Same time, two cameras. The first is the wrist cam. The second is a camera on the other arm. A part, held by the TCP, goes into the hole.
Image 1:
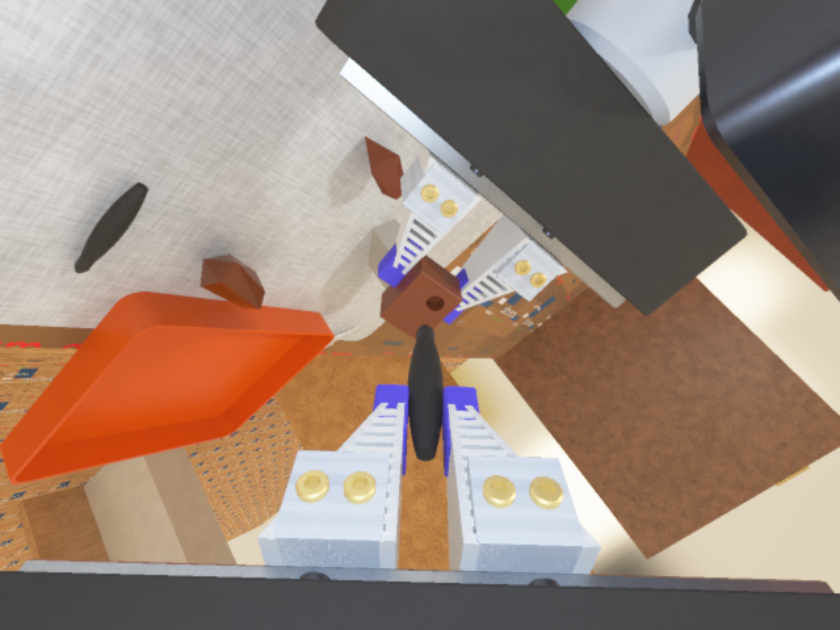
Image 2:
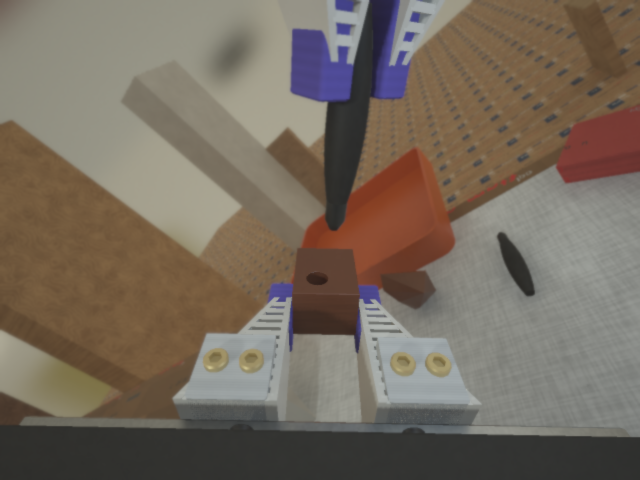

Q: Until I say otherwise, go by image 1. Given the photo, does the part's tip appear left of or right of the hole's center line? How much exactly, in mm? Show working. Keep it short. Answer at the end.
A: Tip at [425, 327], hole at [435, 303]
Gap along the axis ≈ 16.3 mm
Pushed straight in, it lands at [423, 300]
Its miss has a component of 11.2 px left
Scale that way ≈ 2.76 px/mm
Offset = 11.2 / 2.76 = 4.1 mm
=> left, 4.1 mm

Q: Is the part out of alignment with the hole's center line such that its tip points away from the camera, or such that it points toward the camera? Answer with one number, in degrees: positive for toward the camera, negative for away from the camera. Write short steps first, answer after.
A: If it were straight, the part would be seen about 37° from end-on
It's seen about 34° from end-on
Its rear end leans 37 - 34 = 3° toward the camera, so its tip points away from the camera
=> -3

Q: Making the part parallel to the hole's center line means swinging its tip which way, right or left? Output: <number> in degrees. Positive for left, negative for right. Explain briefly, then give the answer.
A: Tip at [425, 327]
50 mm back along its center line: [425, 446]
If it were straight, that would be at [432, 453]
The difference has a component of 6.6 px left
At about 4.27 px/mm, that's 6.6 / 4.27 = 1.5 mm
Its rear end leans asin(1.5 / 50) = 2° that way, so its tip points right
=> +2

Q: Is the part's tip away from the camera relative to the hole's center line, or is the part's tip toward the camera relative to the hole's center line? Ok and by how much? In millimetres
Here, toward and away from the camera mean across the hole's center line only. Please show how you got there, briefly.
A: Image 1: tip at [425, 327], hole at [435, 303]
Image 2: tip at [333, 228], hole at [317, 278]
Let g be the gap along the axis, d the offset away from image 1's camera, and s the offset to the right in image 1
s ≈ -4.1 mm
In image 1 it looks 7.4 mm out along the axis: 0.55 g + 0.83 d + 0.02 s = 7.4
In image 2 it looks 13.9 mm out along the axis: 0.8 g + 0.43 d - 0.42 s = 13.9
Solving: g = 16.1 mm, d = -1.7 mm
=> toward, 1.7 mm
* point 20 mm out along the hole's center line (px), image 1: [438, 337]
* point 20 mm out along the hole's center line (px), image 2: [318, 219]
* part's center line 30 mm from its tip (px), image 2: [346, 118]
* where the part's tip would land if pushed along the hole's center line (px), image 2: [331, 275]

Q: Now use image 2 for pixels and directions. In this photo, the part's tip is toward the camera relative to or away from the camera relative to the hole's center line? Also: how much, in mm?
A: away, 1.6 mm

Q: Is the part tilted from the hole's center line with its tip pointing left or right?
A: left

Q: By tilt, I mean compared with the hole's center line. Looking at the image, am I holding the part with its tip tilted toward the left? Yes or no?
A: Yes
